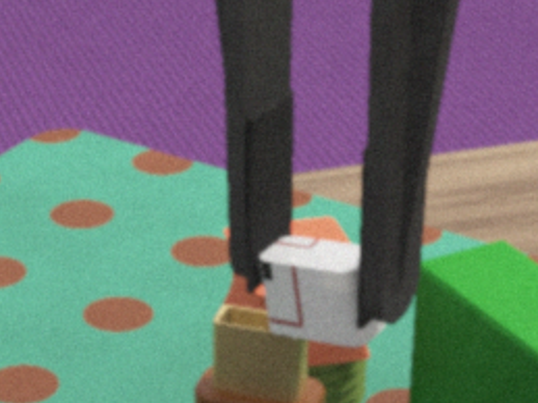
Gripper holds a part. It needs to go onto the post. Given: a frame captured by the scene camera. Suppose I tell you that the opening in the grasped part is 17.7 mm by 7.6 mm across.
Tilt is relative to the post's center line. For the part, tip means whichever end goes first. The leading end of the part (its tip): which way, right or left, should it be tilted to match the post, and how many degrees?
Left, 9°

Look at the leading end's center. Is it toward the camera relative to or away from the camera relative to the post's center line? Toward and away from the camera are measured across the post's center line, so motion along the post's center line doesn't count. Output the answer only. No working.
toward

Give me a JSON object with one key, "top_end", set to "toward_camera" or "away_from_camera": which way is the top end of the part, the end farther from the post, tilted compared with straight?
{"top_end": "away_from_camera"}

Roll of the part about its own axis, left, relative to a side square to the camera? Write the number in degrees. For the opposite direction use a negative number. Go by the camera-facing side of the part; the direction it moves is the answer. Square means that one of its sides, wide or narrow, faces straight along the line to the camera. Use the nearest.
+34

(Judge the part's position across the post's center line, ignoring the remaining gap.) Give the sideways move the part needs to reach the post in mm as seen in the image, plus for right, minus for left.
-12.4 mm

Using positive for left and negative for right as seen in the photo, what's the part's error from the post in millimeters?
-12.4 mm

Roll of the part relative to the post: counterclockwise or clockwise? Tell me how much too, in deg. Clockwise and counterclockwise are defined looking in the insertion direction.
clockwise, 15 deg

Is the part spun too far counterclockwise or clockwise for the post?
Clockwise
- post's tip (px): (261, 320)
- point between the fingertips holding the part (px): (323, 294)
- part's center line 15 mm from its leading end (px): (317, 255)
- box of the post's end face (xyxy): [211, 304, 310, 336]
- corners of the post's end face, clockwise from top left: (223, 304), (310, 318), (299, 336), (211, 321)
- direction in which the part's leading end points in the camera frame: [0.16, 0.90, 0.40]
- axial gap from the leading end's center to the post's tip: 1.8 mm
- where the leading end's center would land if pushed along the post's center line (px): (327, 336)
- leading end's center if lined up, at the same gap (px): (261, 312)
